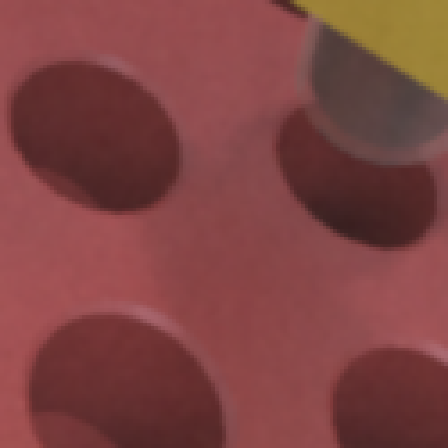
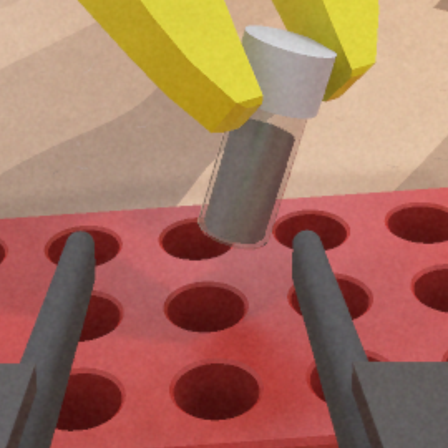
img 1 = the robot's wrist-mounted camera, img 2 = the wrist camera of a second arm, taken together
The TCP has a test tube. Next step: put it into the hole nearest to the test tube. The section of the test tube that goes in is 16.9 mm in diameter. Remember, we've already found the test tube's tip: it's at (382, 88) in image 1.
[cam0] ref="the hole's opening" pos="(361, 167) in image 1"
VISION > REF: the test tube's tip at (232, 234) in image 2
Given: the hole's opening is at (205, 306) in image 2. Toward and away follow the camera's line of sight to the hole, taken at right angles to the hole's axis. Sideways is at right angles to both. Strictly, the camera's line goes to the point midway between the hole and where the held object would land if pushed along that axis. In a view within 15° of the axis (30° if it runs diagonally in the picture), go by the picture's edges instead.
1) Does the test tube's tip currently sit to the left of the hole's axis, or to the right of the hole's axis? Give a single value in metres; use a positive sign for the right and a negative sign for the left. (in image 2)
0.007
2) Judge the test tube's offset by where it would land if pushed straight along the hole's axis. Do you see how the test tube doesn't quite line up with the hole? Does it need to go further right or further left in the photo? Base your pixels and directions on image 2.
It needs to go further left.
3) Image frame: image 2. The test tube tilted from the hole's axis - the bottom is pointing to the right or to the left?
Left
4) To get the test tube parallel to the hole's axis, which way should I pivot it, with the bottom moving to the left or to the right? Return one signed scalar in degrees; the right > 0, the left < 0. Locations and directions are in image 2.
17.3
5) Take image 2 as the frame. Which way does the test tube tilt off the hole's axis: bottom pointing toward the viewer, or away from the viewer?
Toward
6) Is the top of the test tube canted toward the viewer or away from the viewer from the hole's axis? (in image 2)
Away
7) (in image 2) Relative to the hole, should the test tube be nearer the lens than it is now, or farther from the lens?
Nearer
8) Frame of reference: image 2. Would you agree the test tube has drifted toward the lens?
No
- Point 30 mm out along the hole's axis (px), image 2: (201, 195)
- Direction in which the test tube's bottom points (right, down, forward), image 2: [-0.25, 0.88, 0.39]
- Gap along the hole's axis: 0.017 m
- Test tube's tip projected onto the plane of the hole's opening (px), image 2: (233, 294)
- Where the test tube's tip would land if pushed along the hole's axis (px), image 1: (307, 188)
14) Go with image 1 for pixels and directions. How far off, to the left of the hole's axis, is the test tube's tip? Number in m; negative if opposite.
0.003
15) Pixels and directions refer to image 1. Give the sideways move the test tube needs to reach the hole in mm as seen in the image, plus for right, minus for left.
+3 mm
